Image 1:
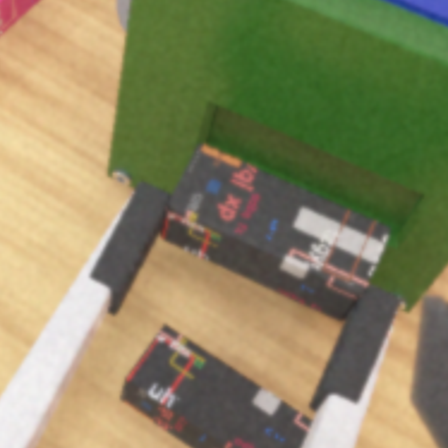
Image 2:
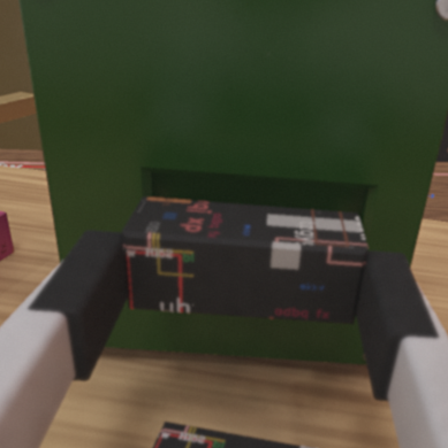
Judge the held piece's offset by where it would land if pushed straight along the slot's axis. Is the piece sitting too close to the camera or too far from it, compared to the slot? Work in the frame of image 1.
Too close
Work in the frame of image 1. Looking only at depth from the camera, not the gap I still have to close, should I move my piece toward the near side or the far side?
Toward the far side.
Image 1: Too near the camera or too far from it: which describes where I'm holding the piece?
Too near the camera.
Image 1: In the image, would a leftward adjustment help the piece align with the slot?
No
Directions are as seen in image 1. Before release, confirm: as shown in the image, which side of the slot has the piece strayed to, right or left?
Left
